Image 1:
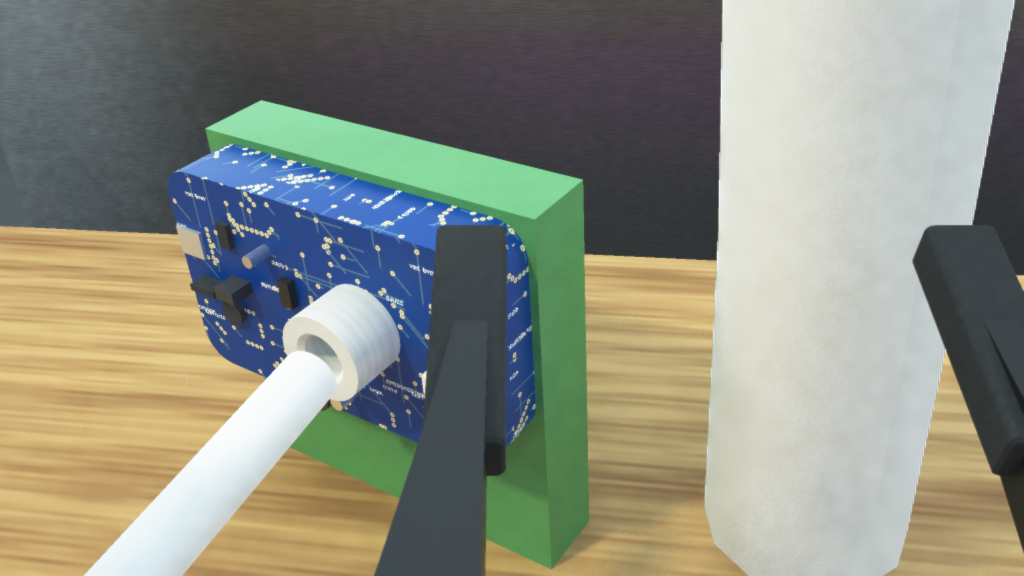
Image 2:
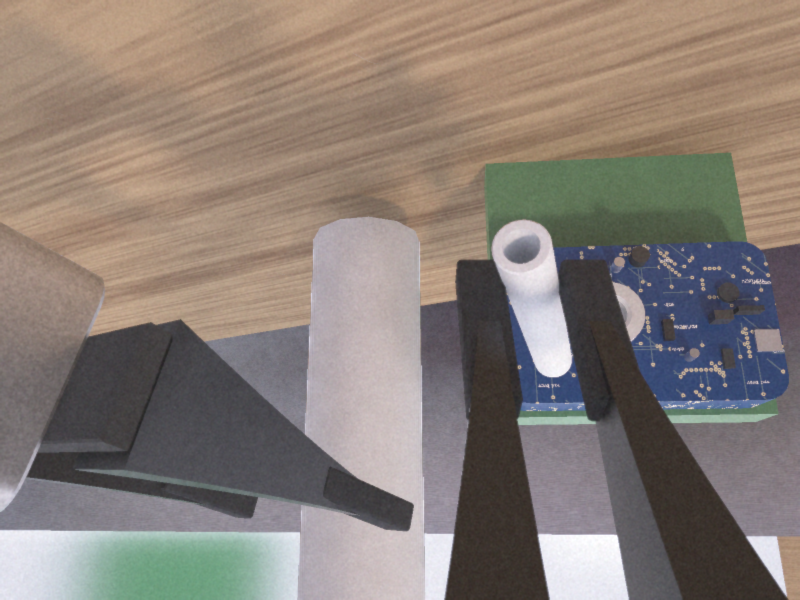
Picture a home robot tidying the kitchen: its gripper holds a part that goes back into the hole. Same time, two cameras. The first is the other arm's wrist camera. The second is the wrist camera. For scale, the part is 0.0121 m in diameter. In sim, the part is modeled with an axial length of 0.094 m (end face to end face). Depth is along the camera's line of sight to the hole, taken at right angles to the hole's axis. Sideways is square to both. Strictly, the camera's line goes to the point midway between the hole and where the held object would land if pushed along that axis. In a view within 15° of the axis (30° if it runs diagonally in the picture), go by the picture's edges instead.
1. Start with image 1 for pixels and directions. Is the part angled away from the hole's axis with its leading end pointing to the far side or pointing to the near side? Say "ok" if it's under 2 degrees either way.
Far side
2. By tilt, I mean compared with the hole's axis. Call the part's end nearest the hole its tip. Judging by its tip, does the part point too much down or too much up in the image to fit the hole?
up
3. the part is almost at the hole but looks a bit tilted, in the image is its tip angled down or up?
its tip is angled up.
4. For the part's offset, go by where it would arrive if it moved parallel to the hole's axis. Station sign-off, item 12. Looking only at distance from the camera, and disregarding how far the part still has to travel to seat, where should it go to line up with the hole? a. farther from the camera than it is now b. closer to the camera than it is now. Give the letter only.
a
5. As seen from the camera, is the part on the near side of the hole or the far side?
near
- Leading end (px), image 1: [310, 375]
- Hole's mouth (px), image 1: [319, 359]
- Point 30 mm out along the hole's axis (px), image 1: [230, 429]
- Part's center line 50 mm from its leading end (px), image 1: [153, 554]
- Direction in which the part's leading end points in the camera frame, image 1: [0.38, -0.54, 0.75]
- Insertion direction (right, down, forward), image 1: [0.55, -0.48, 0.68]
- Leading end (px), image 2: [552, 359]
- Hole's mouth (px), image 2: [611, 312]
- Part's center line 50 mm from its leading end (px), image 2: [539, 313]
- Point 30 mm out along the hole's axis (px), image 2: [630, 285]
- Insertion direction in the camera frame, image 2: [0.09, 0.32, 0.94]
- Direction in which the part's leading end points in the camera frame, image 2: [0.28, 0.32, 0.91]
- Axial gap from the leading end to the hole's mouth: 26.5 mm
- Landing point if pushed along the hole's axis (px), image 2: [543, 376]
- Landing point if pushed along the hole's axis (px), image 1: [392, 311]
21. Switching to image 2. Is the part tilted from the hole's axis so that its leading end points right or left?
Right
